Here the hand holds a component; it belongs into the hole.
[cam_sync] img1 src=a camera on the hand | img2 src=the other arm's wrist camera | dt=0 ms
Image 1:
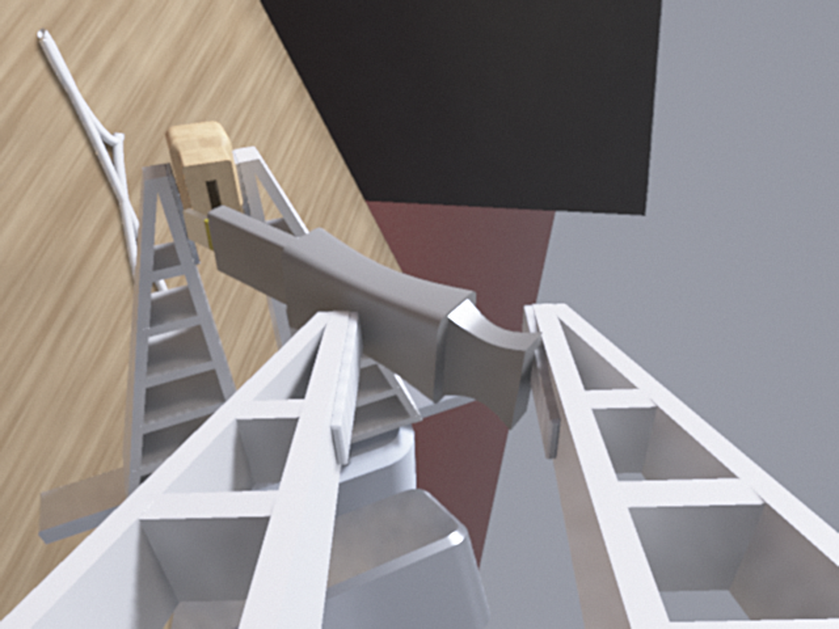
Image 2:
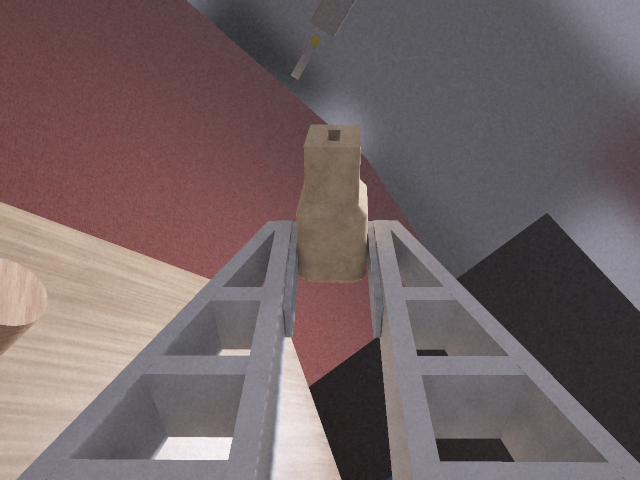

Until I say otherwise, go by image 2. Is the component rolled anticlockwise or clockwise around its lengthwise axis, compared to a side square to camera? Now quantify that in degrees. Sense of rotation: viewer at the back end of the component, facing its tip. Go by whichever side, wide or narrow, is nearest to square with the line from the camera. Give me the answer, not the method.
1° anticlockwise

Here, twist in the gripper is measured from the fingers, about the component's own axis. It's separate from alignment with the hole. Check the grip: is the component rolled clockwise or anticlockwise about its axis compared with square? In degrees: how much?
9° clockwise

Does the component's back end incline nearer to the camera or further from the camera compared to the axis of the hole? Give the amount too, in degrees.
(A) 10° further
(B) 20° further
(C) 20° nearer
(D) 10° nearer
D

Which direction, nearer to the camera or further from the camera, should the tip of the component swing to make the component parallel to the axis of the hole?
nearer

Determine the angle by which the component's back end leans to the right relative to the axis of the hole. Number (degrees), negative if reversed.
31

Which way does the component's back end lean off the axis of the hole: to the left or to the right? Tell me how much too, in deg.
31° right

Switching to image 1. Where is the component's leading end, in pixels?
[188, 223]

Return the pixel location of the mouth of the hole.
[214, 196]

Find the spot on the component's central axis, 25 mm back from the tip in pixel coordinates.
[296, 274]

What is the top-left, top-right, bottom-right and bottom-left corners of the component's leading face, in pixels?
[182, 210], [188, 207], [194, 236], [188, 239]

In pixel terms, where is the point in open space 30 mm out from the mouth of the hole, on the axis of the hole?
[240, 265]

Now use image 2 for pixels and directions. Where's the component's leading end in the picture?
[296, 72]

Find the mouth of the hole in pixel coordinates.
[333, 135]

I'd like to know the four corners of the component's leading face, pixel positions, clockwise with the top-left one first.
[295, 65], [302, 70], [298, 80], [290, 75]

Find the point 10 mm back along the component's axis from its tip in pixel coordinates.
[332, 10]

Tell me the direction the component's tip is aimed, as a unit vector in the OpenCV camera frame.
[-0.52, 0.67, 0.53]

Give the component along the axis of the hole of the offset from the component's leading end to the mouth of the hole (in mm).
9.5

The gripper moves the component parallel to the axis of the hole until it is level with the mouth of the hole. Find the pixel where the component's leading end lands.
[298, 135]

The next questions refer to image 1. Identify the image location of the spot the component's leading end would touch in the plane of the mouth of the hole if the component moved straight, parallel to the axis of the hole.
[183, 204]

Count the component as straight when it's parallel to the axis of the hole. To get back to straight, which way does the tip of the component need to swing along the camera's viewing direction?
Away from the camera

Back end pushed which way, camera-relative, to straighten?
Toward the camera.
